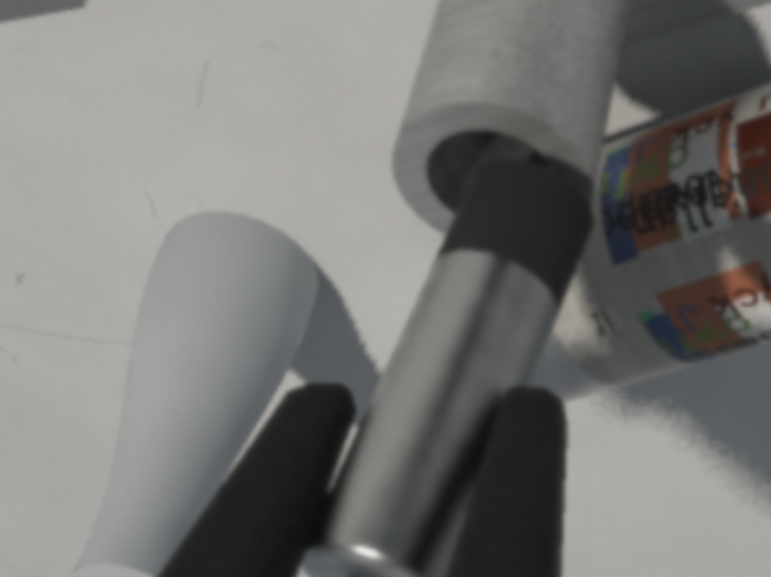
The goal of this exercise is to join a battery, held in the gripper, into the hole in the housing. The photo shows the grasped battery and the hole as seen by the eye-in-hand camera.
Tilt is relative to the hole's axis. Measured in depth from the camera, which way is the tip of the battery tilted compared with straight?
Toward the camera
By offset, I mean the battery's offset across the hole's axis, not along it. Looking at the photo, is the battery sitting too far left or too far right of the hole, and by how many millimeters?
Too far right, 4.9 mm
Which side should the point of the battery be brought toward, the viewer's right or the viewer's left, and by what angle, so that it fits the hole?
The viewer's left, 8°
